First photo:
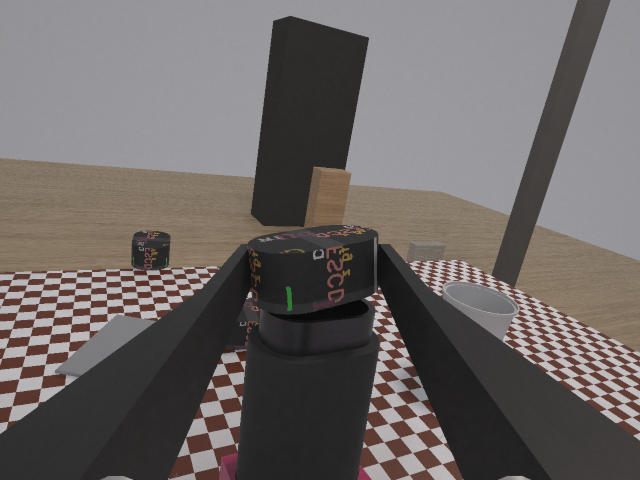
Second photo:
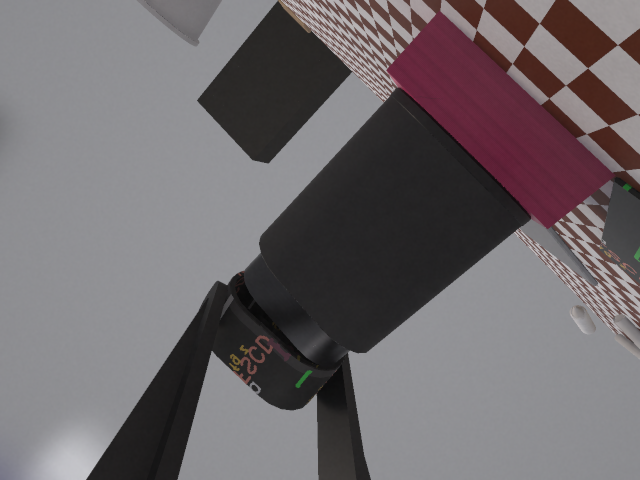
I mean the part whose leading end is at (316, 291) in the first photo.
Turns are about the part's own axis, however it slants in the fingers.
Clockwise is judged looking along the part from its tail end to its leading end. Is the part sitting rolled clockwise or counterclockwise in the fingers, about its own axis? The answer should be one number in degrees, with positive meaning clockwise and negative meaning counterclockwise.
-29
